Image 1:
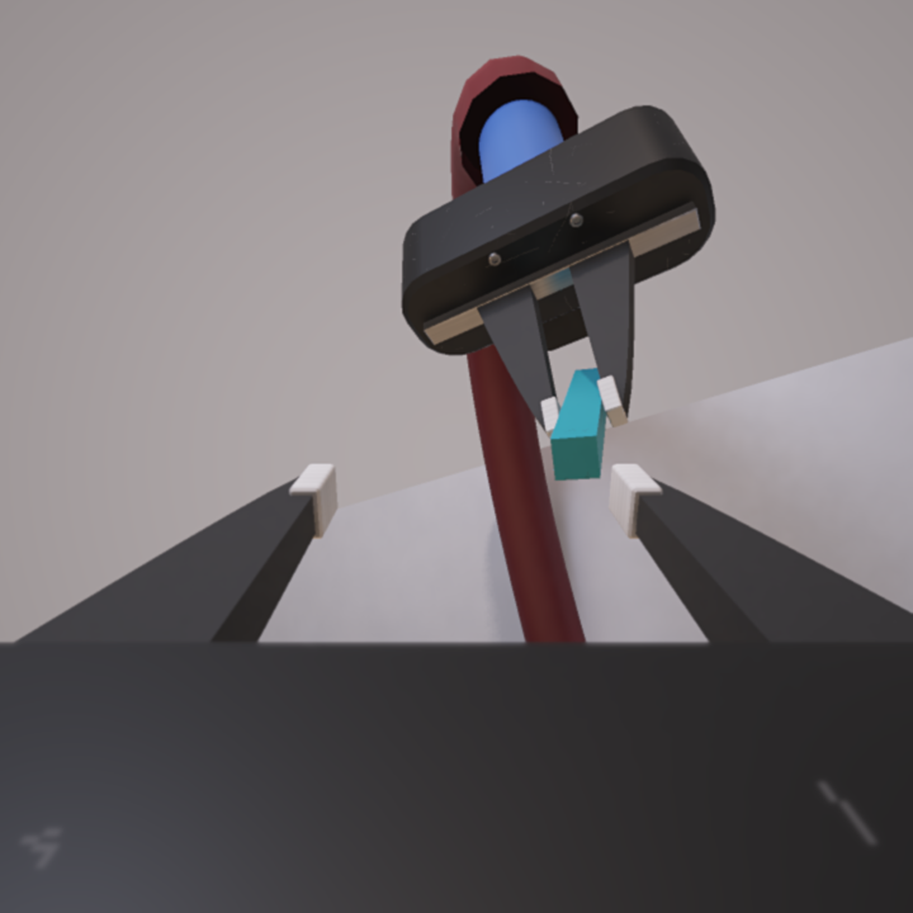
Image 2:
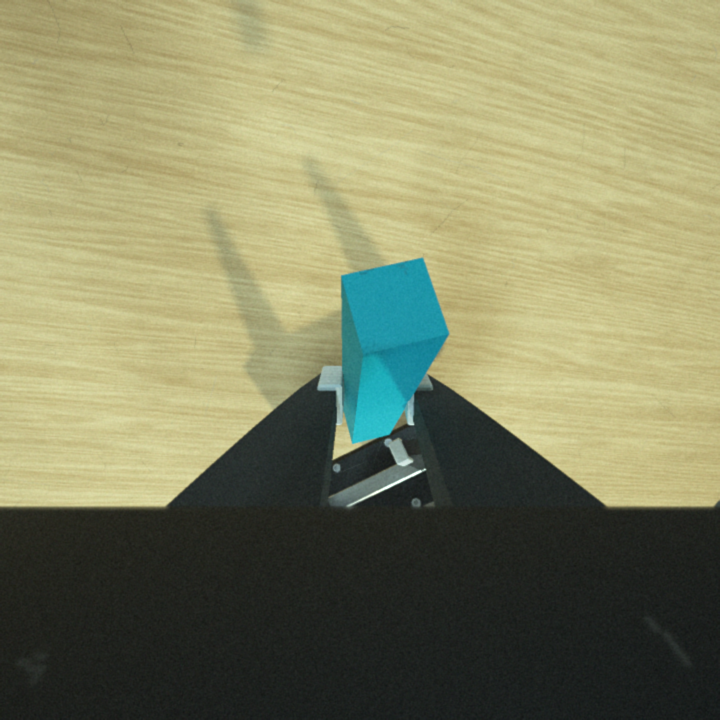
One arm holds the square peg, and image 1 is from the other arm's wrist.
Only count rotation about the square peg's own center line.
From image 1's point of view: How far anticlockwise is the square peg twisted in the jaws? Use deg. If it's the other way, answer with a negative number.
-15

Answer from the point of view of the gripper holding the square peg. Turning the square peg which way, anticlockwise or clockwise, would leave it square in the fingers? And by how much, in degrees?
15° clockwise
